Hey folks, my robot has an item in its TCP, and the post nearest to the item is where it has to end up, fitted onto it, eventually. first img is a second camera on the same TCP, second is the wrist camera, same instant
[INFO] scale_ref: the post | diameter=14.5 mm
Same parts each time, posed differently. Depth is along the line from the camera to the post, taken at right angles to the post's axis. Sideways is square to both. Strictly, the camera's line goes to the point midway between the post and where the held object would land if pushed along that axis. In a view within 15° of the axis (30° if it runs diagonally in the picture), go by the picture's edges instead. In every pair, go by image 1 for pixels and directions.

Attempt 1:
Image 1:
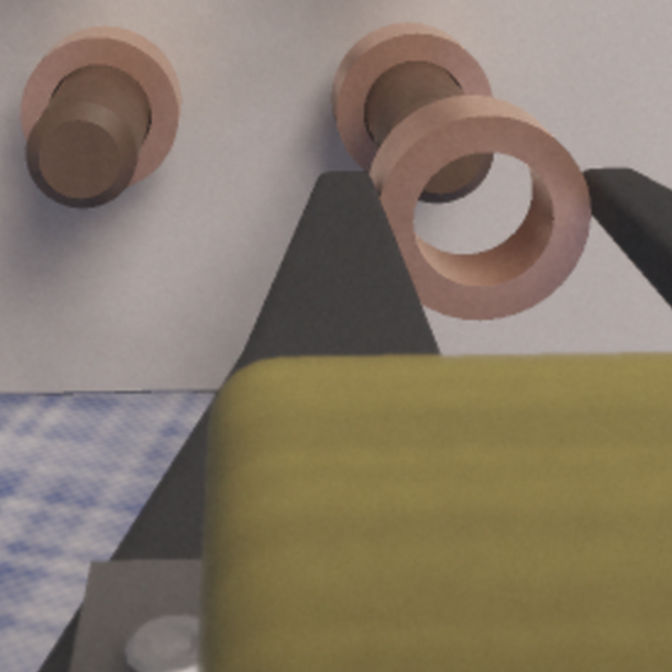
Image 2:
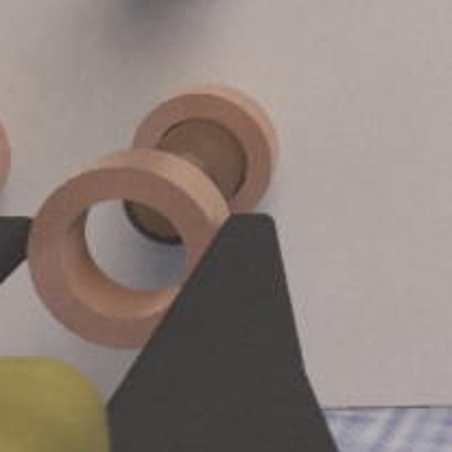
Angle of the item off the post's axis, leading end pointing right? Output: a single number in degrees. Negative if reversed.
0
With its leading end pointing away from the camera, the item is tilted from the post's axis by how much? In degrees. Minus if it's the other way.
0
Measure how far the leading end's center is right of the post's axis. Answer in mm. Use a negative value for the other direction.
0.2

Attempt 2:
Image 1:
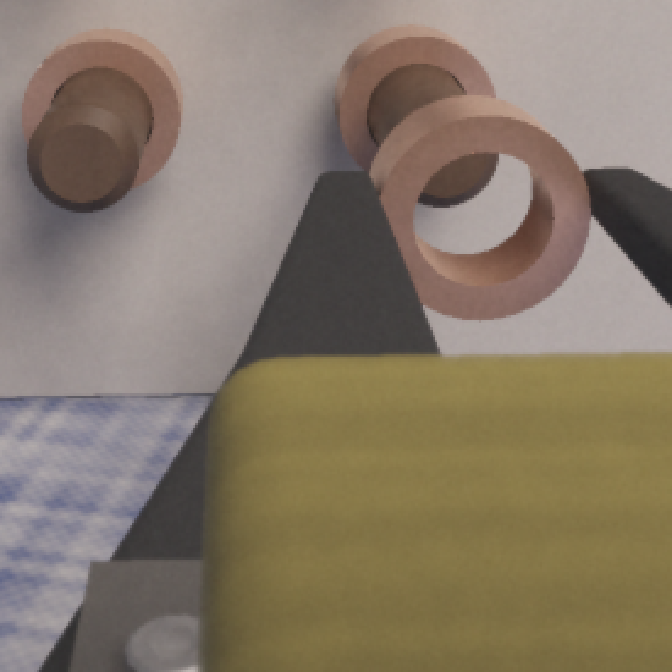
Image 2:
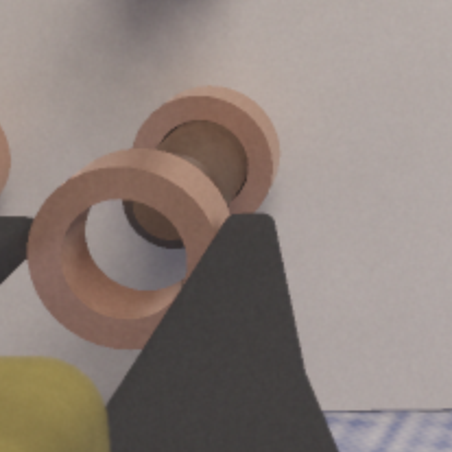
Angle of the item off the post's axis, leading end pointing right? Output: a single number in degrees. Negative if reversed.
0
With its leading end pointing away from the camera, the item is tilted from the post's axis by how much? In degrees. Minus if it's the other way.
0
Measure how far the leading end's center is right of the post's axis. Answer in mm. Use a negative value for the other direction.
0.0

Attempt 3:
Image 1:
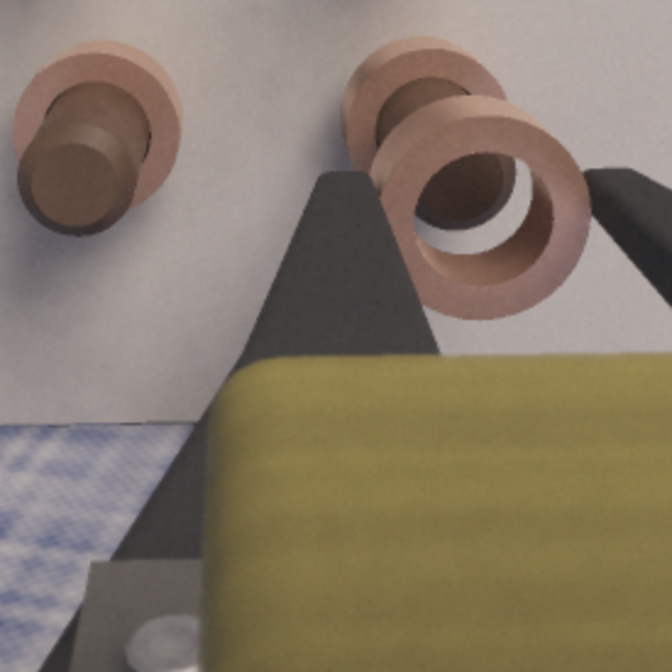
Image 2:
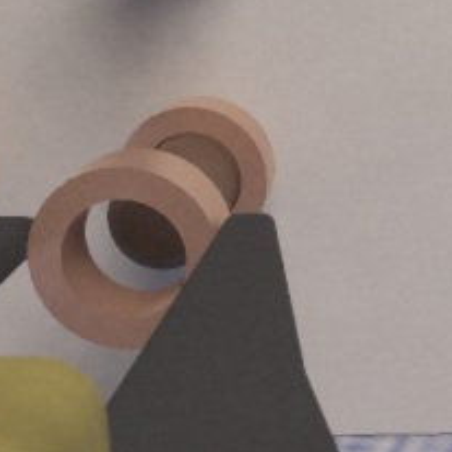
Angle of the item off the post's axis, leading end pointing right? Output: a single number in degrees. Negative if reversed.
0
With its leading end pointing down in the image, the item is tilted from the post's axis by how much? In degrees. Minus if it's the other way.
0
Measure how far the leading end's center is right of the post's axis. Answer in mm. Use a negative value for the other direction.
-0.3

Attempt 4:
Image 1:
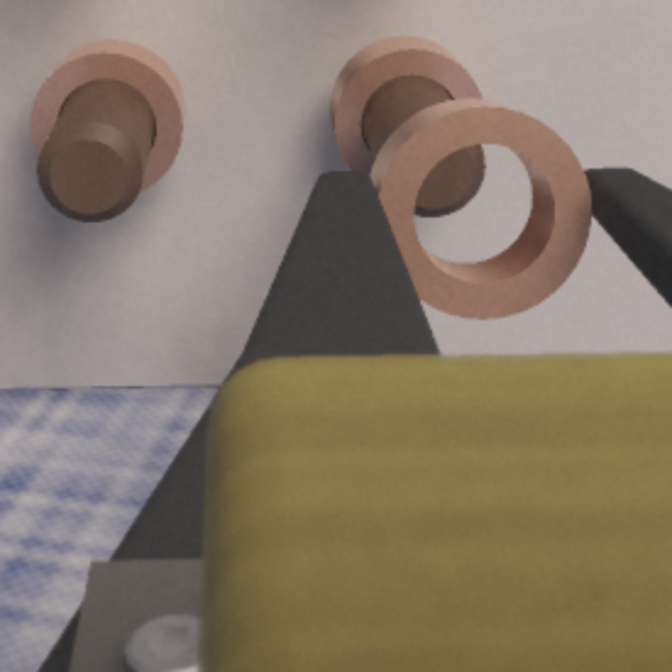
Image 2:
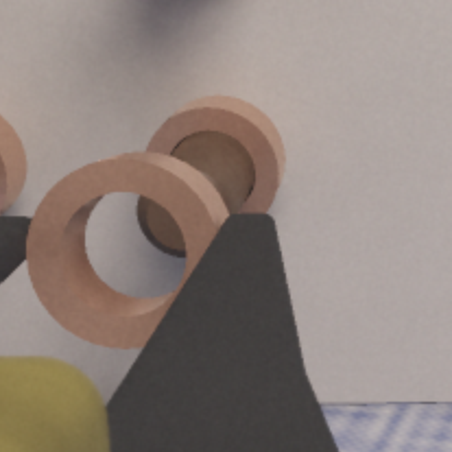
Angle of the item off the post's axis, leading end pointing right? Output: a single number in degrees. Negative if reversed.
-5
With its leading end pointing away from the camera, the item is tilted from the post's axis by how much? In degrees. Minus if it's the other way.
8
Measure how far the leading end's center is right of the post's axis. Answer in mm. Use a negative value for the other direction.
2.0

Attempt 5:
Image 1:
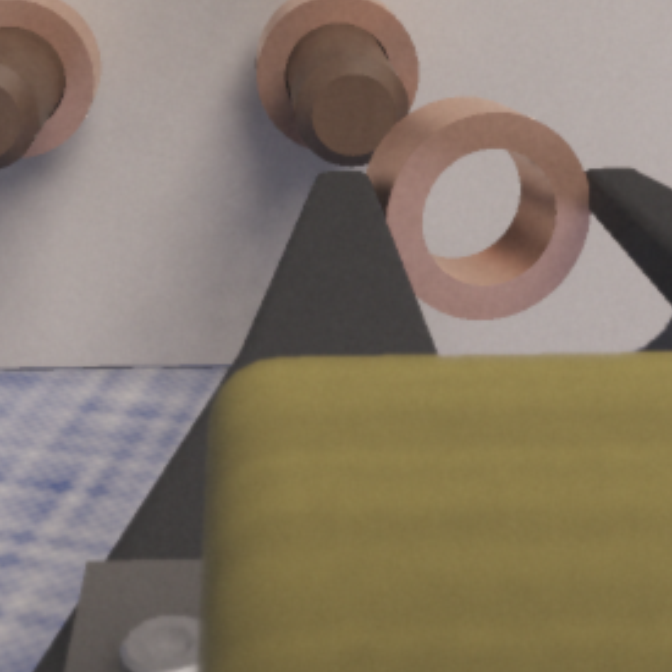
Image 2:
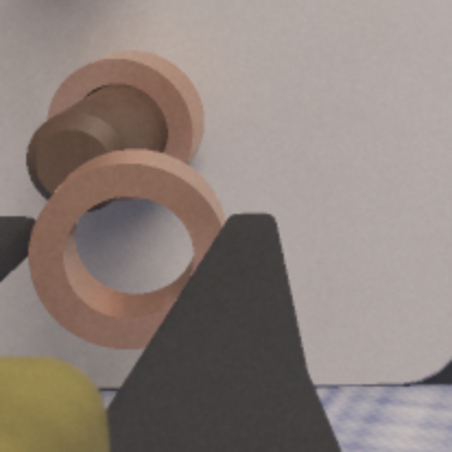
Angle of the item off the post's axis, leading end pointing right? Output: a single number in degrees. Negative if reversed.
-10
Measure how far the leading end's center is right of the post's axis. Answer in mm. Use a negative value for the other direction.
6.9
